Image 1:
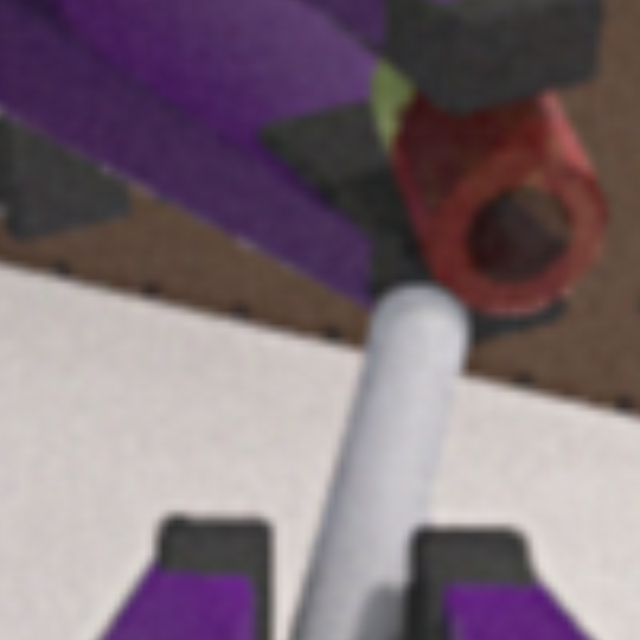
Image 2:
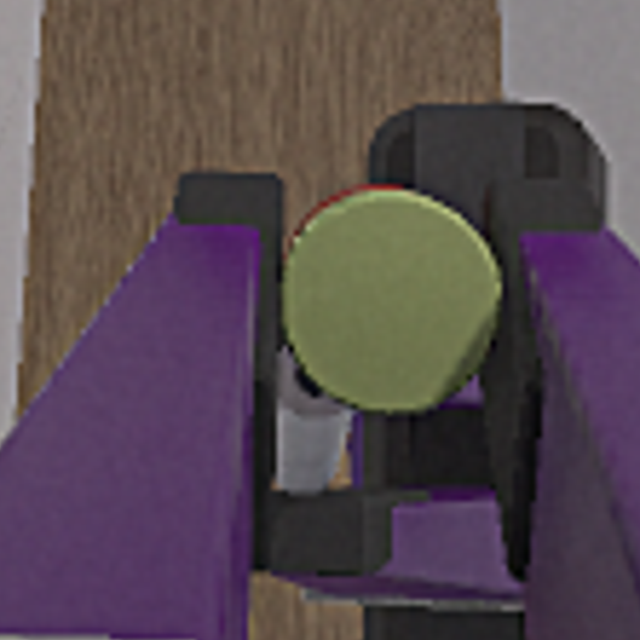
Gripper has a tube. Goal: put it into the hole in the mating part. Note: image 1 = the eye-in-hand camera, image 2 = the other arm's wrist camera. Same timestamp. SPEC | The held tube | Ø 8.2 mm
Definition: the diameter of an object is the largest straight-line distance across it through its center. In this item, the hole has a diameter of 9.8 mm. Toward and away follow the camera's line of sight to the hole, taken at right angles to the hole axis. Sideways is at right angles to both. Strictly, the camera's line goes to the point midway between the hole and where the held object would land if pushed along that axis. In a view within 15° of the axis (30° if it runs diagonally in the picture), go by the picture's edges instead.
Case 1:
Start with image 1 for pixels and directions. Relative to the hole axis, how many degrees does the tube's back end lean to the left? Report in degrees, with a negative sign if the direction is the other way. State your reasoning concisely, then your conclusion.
Tip at (420, 328)
30 mm back along its center line: (369, 538)
If it were straight, that would be at (491, 536)
The difference has a component of 114.1 px to the left
At about 13.12 px/mm, that's 114.1 / 13.12 = 8.7 mm
Its back end leans asin(8.7 / 30) = 17° that way, so its tip points to the right
=> 17

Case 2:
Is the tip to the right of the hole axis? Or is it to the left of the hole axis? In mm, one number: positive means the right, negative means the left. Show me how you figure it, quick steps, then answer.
Tip at (420, 328), hole at (518, 236)
Gap along the axis ≈ 6.3 mm
Pushed straight in, it lands at (407, 290)
Its miss has a component of 122.9 px to the left
Scale that way ≈ 11.51 px/mm
Offset = 122.9 / 11.51 = 10.7 mm
=> -10.7

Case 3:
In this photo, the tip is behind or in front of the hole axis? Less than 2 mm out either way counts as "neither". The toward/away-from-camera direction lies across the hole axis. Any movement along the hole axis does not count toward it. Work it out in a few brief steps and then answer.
Tip at (420, 328), hole at (518, 236)
Gap along the axis ≈ 6.3 mm
Pushed straight in, it lands at (407, 290)
Its miss has a component of 7.5 px away from the viewer
Scale that way ≈ 9.61 px/mm
Offset = 7.5 / 9.61 = 0.8 mm
=> neither
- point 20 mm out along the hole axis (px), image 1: (571, 360)
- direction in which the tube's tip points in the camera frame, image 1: [0.21, -0.66, 0.72]
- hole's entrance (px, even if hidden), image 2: (375, 276)
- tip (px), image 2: (316, 375)
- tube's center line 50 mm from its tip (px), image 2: (303, 457)
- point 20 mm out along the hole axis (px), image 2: (368, 262)
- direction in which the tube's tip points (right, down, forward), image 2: [-0.01, -0.20, -0.98]
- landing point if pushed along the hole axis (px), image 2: (317, 383)

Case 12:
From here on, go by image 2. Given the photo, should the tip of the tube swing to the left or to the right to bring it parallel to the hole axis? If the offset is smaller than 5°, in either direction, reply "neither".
neither

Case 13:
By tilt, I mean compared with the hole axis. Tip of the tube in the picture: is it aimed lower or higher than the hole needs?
higher
